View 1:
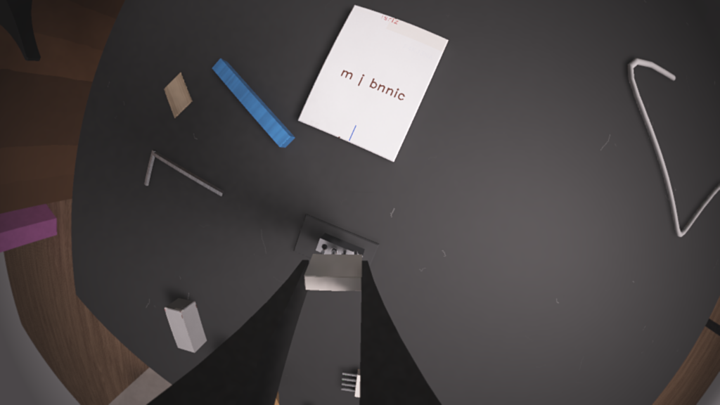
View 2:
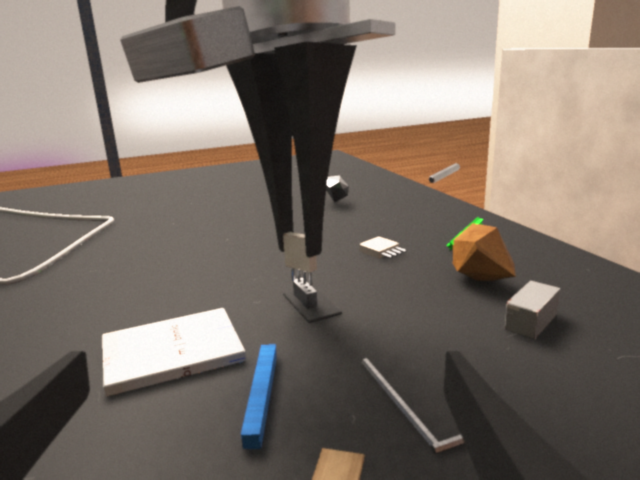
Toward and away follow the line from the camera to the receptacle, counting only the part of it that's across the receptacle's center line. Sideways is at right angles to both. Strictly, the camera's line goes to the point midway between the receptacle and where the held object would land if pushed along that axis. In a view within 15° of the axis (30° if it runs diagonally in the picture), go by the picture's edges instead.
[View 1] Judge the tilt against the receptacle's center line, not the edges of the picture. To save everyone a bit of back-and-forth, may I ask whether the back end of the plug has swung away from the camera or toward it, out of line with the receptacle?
Away

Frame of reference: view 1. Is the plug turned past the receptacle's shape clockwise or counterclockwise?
counterclockwise

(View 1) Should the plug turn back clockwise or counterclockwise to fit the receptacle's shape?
clockwise

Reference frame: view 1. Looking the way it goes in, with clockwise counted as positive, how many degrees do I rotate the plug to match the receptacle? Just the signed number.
+21.1

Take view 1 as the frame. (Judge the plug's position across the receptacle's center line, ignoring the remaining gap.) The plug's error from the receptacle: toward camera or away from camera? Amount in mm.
Toward camera, 1 mm.

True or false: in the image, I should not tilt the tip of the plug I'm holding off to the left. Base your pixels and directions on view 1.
True

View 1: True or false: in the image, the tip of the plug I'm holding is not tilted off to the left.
False

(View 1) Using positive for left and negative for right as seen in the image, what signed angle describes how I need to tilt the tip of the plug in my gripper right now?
-7.2°
